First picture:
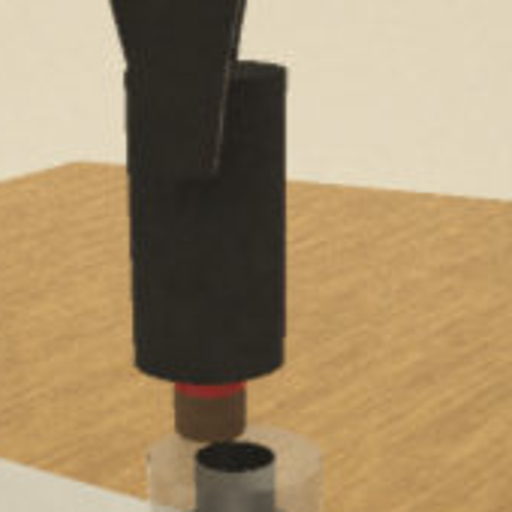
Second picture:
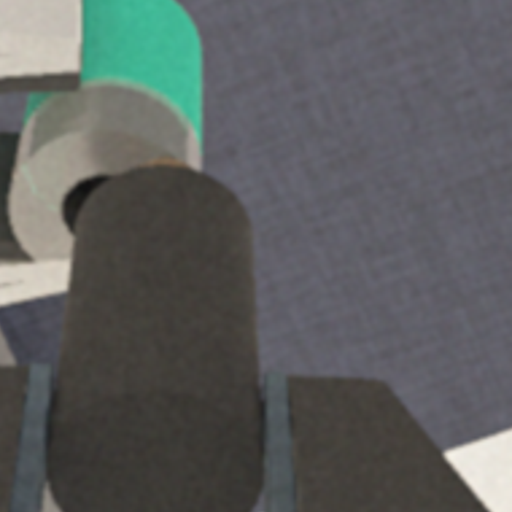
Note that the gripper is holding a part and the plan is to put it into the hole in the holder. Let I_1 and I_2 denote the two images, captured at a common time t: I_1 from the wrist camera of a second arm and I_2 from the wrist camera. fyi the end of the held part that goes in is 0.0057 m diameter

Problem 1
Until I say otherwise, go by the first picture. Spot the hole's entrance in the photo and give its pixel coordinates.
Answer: (235, 456)

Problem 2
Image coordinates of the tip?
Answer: (210, 430)

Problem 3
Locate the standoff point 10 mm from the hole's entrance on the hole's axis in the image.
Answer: (234, 332)

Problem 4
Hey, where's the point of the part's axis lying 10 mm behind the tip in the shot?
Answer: (208, 310)

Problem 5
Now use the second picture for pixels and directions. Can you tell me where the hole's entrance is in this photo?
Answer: (104, 211)

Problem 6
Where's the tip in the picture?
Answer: (165, 191)

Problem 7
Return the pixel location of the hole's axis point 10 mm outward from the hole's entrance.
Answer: (96, 297)

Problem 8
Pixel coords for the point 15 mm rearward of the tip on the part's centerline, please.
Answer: (160, 324)

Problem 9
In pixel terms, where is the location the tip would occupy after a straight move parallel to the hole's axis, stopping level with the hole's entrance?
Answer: (165, 188)

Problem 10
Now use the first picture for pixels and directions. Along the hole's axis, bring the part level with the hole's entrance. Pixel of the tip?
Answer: (210, 435)

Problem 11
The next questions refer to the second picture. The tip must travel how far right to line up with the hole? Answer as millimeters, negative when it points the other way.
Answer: -4

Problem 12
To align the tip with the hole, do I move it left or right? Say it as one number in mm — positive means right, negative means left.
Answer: -4

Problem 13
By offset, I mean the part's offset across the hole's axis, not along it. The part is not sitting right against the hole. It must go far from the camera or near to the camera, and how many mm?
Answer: Far from the camera, by 2 mm.

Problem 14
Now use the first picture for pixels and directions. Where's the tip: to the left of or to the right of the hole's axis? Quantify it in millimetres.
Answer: 2 mm left

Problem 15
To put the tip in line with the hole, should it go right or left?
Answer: Right
